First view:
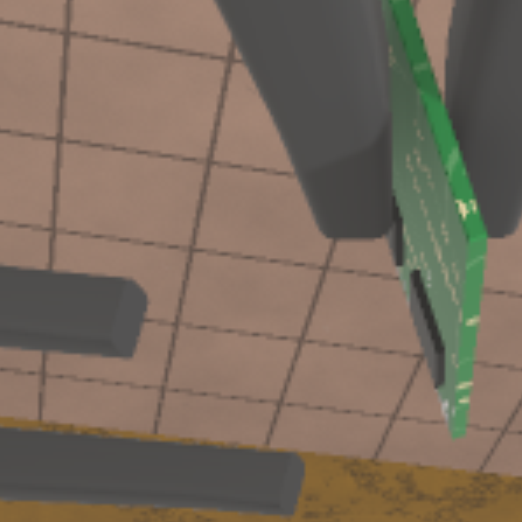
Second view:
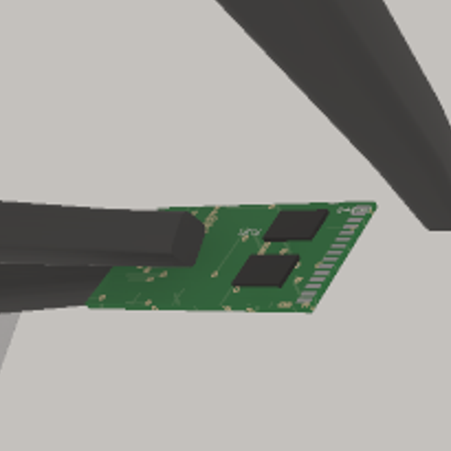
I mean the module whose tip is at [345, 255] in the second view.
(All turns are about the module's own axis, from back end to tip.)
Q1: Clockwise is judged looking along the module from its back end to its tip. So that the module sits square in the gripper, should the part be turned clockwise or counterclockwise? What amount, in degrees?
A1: clockwise, 18°
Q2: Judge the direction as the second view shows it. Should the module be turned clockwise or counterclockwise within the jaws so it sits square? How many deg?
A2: counterclockwise, 18°
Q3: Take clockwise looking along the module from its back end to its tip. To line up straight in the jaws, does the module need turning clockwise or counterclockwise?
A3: clockwise
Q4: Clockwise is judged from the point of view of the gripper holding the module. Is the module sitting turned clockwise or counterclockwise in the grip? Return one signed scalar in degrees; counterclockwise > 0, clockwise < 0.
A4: 18
